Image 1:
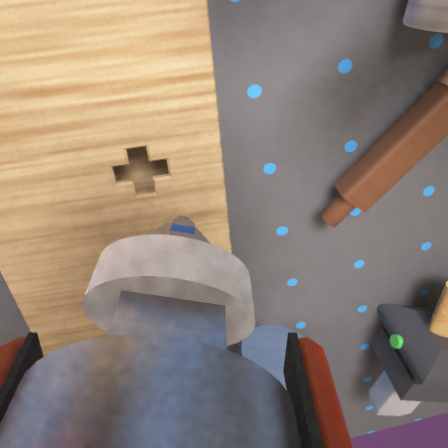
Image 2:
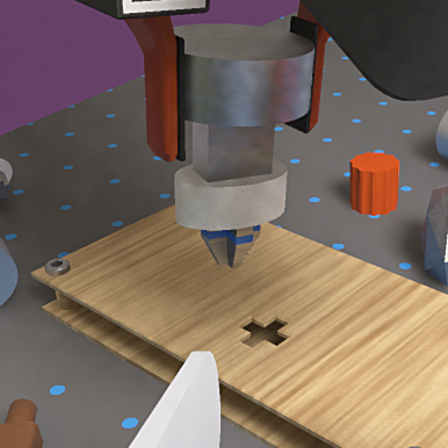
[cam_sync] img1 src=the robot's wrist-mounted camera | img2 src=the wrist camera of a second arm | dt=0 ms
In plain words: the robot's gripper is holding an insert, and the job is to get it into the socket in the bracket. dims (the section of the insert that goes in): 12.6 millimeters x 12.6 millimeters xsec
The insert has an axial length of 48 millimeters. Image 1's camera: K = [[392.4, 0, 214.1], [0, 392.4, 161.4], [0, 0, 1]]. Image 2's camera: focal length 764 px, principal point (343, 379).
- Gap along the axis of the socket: 24.0 mm
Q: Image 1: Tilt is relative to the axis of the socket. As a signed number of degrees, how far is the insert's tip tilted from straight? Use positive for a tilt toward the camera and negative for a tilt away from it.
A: -3°
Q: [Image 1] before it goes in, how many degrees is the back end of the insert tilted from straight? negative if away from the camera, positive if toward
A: +3°
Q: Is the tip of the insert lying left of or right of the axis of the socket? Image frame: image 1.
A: Right
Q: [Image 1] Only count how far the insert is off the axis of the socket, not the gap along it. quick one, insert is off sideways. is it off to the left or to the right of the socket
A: to the right
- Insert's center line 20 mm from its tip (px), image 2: (232, 179)
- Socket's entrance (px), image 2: (263, 329)
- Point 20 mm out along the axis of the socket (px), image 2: (257, 261)
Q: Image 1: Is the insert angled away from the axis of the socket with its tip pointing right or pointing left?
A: Right
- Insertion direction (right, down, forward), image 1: [-0.12, -0.49, 0.87]
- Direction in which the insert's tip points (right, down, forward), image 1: [-0.01, -0.44, 0.90]
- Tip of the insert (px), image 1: (180, 228)
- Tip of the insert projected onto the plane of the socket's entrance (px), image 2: (239, 346)
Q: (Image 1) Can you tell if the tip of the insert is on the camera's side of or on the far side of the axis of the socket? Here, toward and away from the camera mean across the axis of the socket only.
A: Camera's side
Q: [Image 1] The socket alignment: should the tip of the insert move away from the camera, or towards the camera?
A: Away
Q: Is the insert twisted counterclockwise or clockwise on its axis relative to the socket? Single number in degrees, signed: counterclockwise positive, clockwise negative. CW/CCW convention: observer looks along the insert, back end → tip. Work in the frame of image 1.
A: -17
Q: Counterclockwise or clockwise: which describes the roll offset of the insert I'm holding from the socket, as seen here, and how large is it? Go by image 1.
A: Clockwise, 17°.
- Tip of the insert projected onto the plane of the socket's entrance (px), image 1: (176, 167)
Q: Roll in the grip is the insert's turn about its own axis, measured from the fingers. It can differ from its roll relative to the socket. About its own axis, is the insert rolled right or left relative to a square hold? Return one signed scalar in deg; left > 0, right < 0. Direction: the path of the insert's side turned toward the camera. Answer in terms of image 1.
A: -11
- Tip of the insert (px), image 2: (229, 262)
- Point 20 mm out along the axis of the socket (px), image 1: (137, 222)
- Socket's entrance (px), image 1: (141, 172)
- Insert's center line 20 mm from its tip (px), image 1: (171, 306)
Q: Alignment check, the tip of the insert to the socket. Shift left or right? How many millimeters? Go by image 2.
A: 6.5 mm right
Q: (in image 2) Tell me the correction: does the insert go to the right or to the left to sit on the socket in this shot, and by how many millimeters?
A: To the right, 6.5 millimeters
